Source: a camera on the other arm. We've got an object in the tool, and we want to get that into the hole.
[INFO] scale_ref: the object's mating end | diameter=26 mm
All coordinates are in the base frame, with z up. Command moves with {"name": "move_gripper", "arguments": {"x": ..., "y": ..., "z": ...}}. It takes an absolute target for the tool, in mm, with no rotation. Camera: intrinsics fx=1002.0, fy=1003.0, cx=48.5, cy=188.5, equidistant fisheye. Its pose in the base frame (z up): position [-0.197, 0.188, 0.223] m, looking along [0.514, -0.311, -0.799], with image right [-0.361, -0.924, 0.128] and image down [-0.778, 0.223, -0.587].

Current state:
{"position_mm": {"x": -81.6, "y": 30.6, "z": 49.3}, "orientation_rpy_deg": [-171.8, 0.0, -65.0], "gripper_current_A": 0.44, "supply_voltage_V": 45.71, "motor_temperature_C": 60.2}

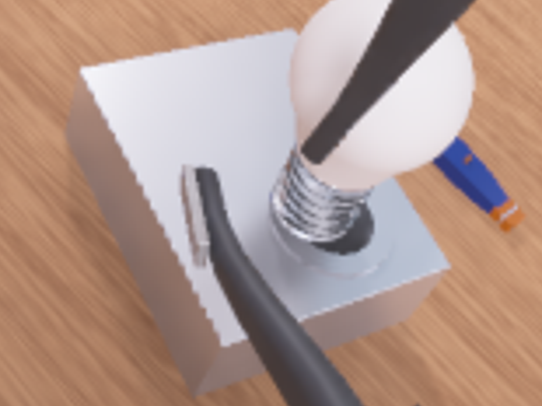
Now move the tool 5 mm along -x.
{"name": "move_gripper", "arguments": {"x": -86.6, "y": 30.6, "z": 49.3}}

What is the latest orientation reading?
[-171.8, 0.0, -65.0]
